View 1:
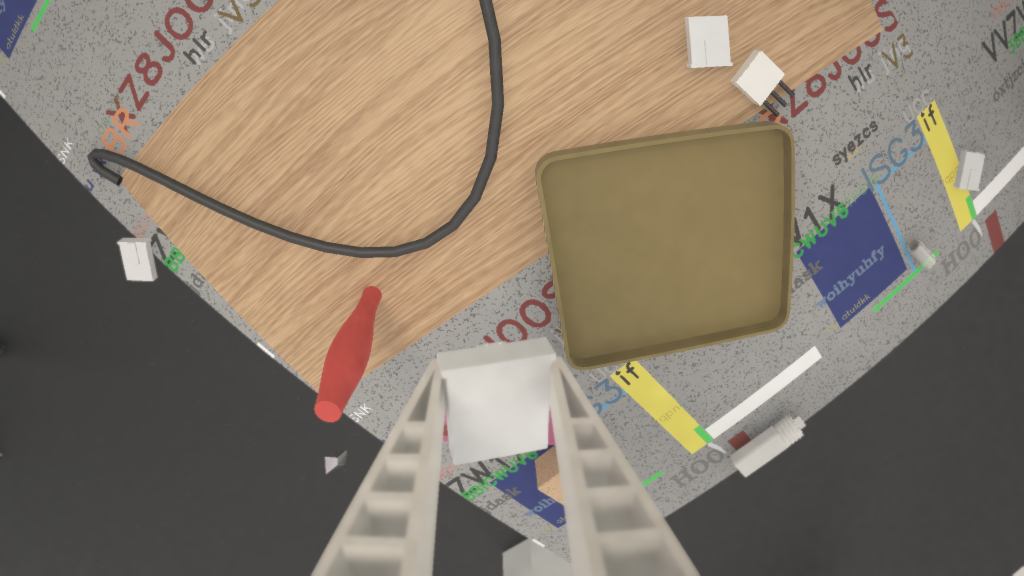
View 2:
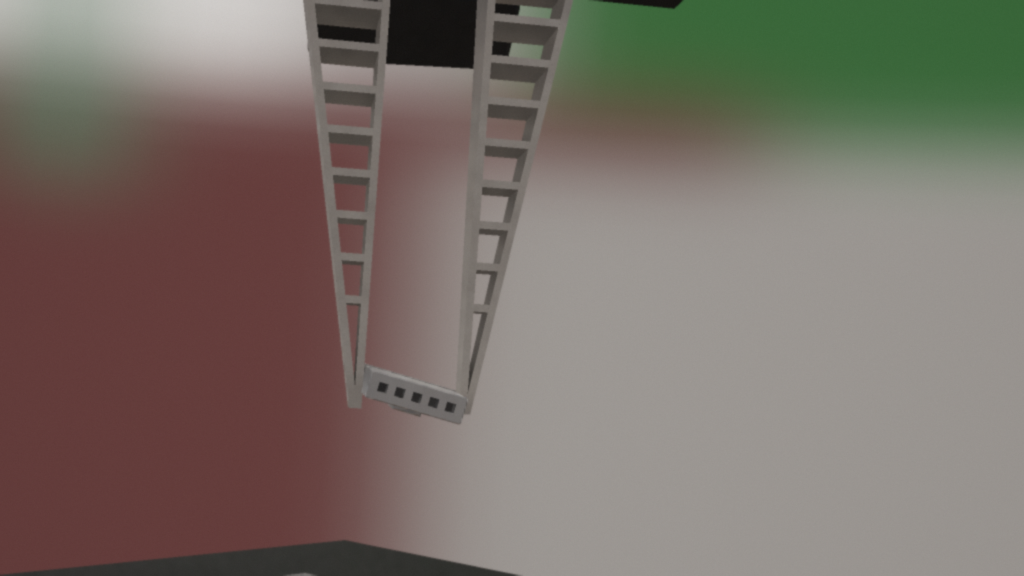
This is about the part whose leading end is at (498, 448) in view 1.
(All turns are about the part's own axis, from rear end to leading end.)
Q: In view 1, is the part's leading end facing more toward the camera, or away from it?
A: Away
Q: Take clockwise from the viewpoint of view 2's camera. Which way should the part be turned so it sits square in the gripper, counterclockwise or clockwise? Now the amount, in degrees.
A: Counterclockwise, 13°
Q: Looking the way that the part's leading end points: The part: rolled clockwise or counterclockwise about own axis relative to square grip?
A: Counterclockwise
